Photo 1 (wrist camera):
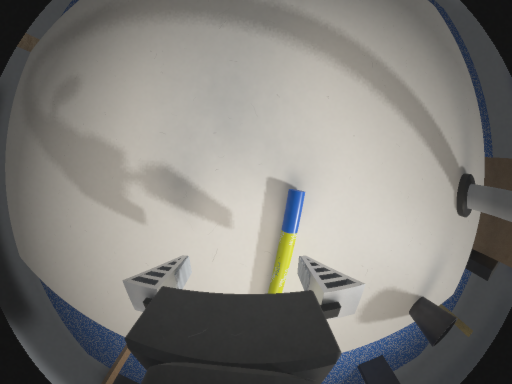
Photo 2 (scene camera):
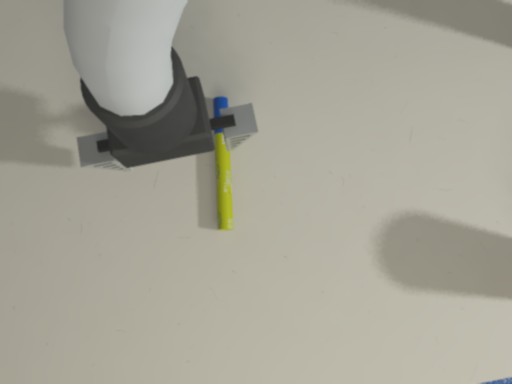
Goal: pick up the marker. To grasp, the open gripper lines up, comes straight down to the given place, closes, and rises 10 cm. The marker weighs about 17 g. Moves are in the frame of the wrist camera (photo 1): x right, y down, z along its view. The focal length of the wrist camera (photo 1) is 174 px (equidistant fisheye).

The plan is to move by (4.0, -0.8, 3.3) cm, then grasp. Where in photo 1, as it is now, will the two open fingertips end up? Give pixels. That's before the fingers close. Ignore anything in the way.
(238, 246) and (327, 242)

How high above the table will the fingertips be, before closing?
0.8 cm

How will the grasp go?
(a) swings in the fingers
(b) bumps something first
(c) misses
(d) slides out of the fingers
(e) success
e

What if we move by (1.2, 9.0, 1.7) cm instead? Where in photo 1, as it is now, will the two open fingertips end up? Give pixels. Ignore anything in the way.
(216, 326) and (298, 325)

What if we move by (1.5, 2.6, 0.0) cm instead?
(209, 290) and (312, 288)

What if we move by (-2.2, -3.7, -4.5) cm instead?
(133, 232) and (281, 238)

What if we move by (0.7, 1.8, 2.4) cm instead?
(207, 271) and (298, 270)

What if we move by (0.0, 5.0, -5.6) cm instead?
(176, 350) and (307, 354)

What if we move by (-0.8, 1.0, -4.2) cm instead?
(162, 296) and (298, 303)

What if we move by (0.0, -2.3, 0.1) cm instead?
(188, 238) and (299, 238)
